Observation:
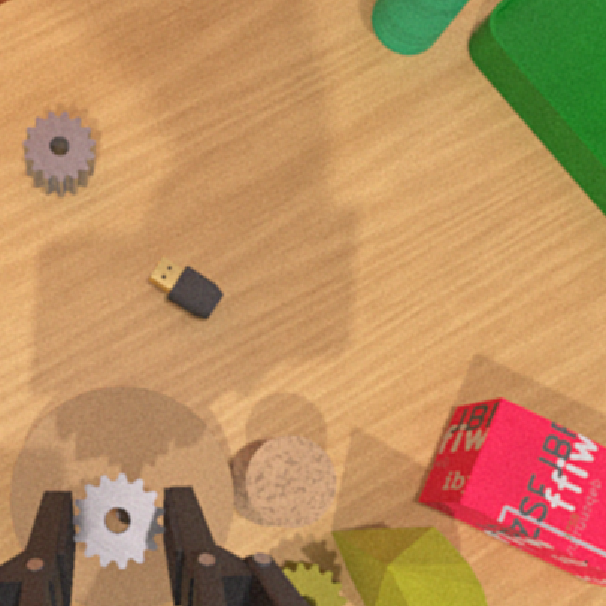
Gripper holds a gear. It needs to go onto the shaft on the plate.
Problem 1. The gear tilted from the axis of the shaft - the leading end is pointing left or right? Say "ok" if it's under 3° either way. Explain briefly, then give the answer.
Leading end at (117, 520)
10 mm back along its center line: (117, 520)
If it were straight, that would be at (120, 521)
The difference has a component of 2.8 px left
At about 2.74 px/mm, that's 2.8 / 2.74 = 1.0 mm
Its tail end leans asin(1.0 / 10) = 6° that way, so its leading end points right
Final answer: right
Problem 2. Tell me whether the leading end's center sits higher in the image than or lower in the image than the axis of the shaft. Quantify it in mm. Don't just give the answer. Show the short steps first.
Leading end at (117, 520), shaft at (127, 513)
Gap along the axis ≈ 4.1 mm
Pushed straight on, it lands at (116, 519)
Its miss has a component of 6.0 px down in the image
Scale that way ≈ 2.55 px/mm
Offset = 6.0 / 2.55 = 2.4 mm
Final answer: lower, 2.4 mm
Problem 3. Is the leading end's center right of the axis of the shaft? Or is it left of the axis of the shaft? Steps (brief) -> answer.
Leading end at (117, 520), shaft at (127, 513)
Gap along the axis ≈ 4.1 mm
Pushed straight on, it lands at (116, 519)
Its miss has a component of 10.8 px left
Scale that way ≈ 2.53 px/mm
Offset = 10.8 / 2.53 = 4.3 mm
Final answer: left
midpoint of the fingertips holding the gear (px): (118, 514)
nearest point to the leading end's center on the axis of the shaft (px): (128, 513)
